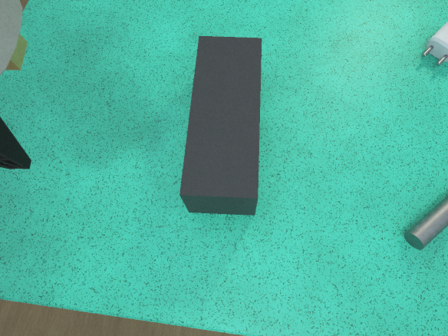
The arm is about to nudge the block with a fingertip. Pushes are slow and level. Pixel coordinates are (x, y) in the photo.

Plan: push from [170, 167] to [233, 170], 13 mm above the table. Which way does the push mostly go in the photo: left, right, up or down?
right

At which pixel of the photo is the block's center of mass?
[226, 123]

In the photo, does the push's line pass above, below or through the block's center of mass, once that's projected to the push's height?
Below it

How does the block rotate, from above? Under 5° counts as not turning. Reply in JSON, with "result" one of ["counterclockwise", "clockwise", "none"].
{"result": "counterclockwise"}
